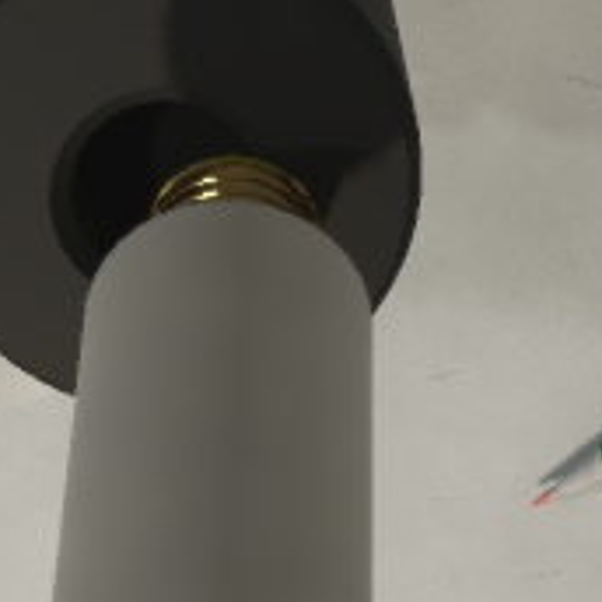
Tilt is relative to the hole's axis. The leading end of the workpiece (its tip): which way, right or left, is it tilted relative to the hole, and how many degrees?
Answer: Right, 1.8°
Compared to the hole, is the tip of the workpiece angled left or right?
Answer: Right.
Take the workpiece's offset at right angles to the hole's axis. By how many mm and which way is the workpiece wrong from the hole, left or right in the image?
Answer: 6 mm right
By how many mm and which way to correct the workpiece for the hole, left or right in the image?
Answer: 6 mm left
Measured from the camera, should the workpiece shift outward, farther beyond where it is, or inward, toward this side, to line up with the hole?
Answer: Inward
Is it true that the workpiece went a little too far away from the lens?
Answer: Yes
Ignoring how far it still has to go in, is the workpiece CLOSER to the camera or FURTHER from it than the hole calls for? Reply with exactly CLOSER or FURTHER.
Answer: FURTHER
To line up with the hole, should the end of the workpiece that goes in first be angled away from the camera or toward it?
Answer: away
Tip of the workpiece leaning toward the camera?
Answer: Yes
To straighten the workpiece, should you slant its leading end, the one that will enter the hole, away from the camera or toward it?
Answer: away
